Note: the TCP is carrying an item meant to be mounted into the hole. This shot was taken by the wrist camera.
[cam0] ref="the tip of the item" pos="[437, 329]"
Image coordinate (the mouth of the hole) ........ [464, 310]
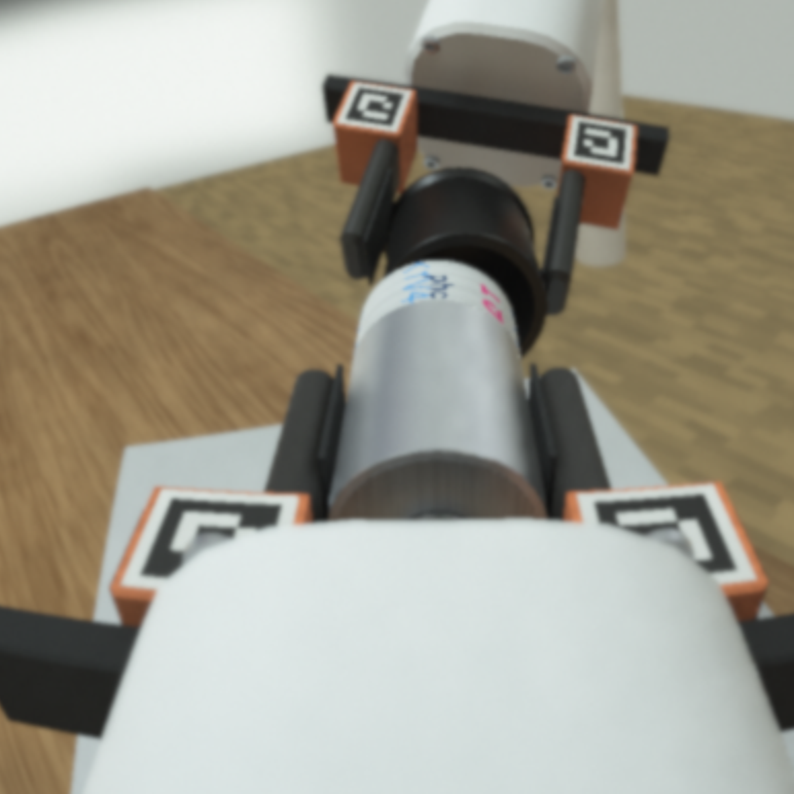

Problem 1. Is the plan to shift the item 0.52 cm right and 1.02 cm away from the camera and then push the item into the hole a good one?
Yes. It's already straight, so go ahead.
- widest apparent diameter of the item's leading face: 153 px
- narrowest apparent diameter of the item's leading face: 133 px
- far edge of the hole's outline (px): [466, 370]
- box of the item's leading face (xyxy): [360, 260, 513, 393]
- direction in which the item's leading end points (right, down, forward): [-0.02, -0.34, 0.94]
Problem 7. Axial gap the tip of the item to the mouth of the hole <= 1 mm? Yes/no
no
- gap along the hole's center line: 2.68 cm
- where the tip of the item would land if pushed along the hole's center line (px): [436, 265]
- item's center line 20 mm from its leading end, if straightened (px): [437, 394]
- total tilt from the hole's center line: 1°
